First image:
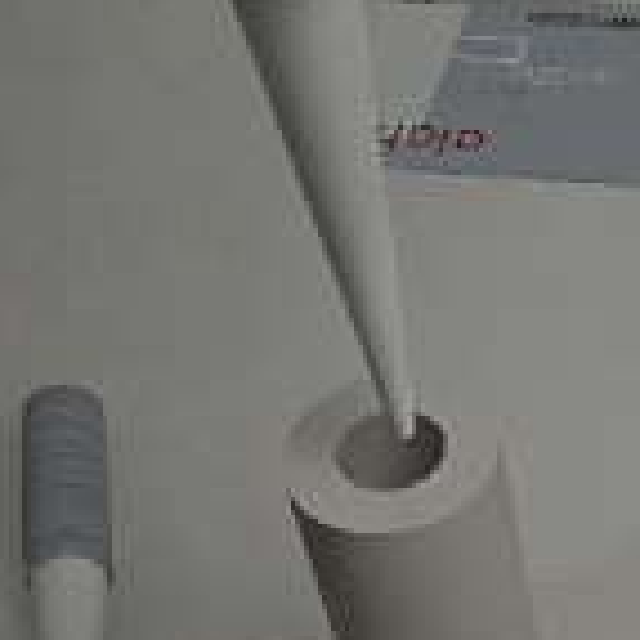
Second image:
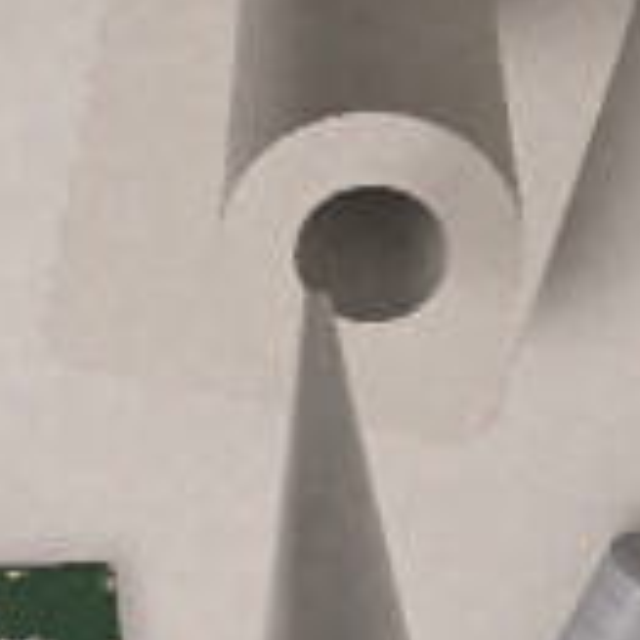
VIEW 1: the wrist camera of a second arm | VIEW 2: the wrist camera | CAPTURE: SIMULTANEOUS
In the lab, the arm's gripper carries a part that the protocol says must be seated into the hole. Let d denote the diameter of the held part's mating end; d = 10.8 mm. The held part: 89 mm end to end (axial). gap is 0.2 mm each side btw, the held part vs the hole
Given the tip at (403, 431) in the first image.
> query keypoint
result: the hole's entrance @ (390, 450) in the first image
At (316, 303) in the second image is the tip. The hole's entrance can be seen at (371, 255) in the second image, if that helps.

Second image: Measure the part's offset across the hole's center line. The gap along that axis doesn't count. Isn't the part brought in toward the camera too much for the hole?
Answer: No
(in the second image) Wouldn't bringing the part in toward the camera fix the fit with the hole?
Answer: Yes
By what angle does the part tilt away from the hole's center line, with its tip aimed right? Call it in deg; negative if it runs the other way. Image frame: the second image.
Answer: -2
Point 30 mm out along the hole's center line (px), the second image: (376, 485)
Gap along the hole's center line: 0.0059 m
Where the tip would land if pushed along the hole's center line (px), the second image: (316, 263)
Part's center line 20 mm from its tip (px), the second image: (324, 460)
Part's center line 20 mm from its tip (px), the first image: (364, 271)
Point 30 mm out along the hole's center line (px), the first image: (332, 219)
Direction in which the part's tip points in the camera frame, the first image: [0.05, 0.65, 0.75]
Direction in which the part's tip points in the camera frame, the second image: [-0.04, -0.62, 0.79]
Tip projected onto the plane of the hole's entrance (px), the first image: (413, 471)
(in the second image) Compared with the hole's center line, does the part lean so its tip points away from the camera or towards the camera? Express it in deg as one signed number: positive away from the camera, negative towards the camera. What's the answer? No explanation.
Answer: -1
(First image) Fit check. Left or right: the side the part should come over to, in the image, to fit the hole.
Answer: Left
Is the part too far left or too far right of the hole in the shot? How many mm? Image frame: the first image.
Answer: Right, 1.7 mm
